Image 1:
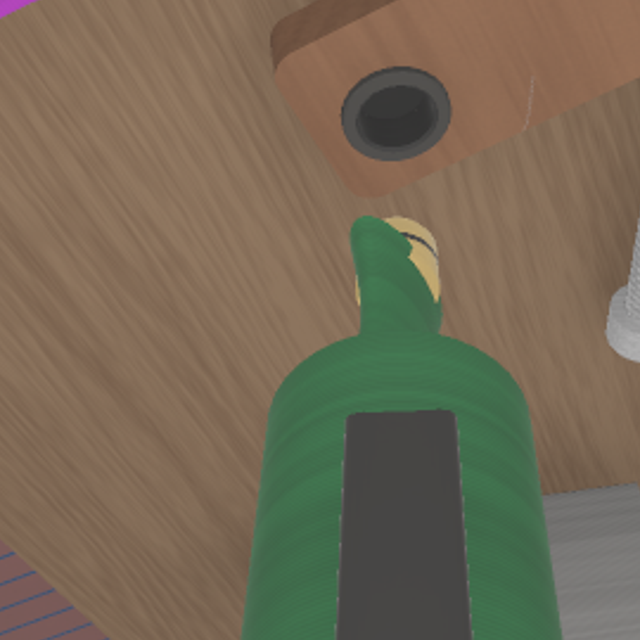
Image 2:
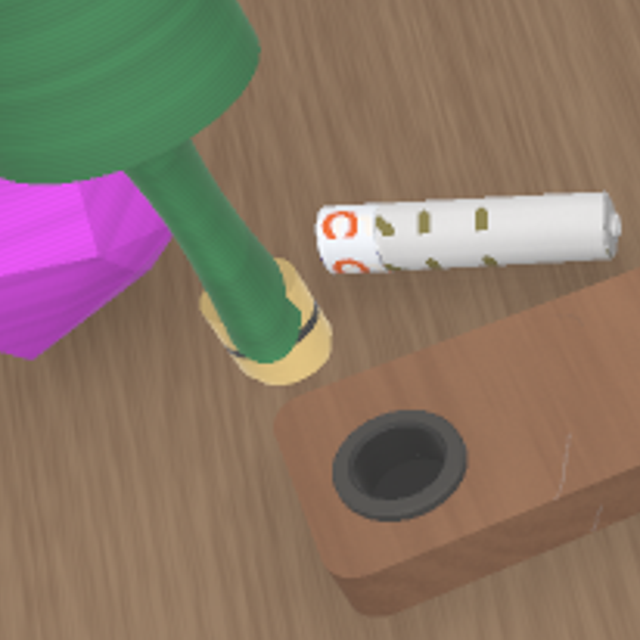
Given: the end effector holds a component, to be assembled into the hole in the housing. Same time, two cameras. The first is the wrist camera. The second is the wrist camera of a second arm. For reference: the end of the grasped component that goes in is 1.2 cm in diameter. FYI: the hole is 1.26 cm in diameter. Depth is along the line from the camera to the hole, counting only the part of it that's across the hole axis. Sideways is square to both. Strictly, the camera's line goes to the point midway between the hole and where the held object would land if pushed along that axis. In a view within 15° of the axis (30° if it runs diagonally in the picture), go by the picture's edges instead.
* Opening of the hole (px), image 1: (397, 119)
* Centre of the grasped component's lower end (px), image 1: (396, 244)
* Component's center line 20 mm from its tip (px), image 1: (397, 327)
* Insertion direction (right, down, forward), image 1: [-0.15, -0.67, 0.73]
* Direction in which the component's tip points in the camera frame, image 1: [-0.01, -0.56, 0.83]
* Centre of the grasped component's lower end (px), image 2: (293, 358)
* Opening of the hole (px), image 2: (397, 460)
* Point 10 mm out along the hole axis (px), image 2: (374, 418)
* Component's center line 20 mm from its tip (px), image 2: (213, 236)
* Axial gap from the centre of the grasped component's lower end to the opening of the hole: 27.0 mm
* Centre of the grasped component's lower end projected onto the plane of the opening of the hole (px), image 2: (364, 478)
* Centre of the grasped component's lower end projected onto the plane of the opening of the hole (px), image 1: (372, 135)

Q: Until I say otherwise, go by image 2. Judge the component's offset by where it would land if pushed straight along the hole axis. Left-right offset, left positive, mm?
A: 5.1 mm

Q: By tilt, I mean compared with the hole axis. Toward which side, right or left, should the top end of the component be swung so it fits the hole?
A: right

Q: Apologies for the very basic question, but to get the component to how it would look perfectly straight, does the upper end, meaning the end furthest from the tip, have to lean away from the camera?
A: No

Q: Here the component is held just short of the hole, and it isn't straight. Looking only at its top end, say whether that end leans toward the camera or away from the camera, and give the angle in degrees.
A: Away from the camera, 11.7°

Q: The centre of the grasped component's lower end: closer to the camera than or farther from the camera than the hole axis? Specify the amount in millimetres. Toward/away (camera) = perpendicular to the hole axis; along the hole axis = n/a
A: 0.3 mm closer
